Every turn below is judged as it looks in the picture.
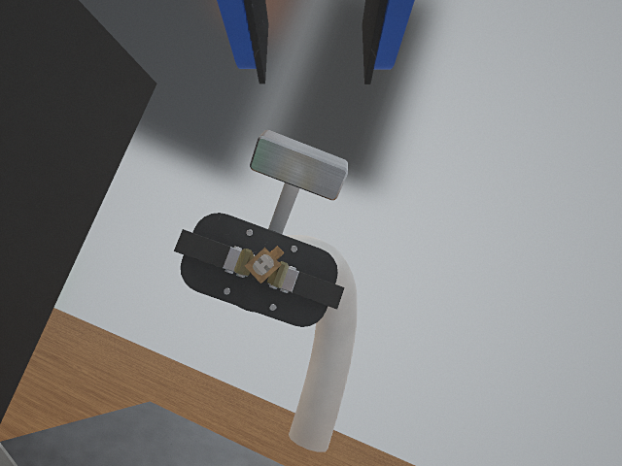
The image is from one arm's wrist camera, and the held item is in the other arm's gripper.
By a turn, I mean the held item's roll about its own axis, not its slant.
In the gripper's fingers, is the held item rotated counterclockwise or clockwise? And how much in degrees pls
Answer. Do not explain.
Clockwise, 27 degrees
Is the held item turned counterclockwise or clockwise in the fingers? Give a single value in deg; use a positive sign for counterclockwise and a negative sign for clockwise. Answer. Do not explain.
-27
